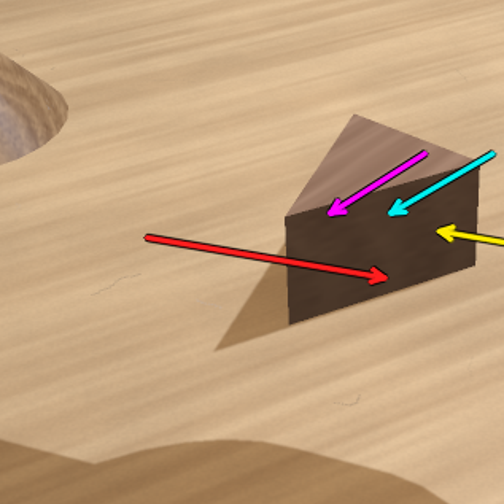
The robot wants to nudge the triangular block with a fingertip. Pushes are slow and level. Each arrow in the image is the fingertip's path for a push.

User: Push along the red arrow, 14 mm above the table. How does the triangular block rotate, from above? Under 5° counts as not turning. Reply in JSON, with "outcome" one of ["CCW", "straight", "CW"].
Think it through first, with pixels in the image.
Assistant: The push goes from (147, 237) to (384, 277).
In the image, it goes mostly right.
The center of mass is at (374, 215). Projected to the push's height, it's at (374, 208).
The push's line passes below the center of mass.
Pushing right, below the center of mass, turns it counterclockwise.
Answer: {"outcome": "CCW"}
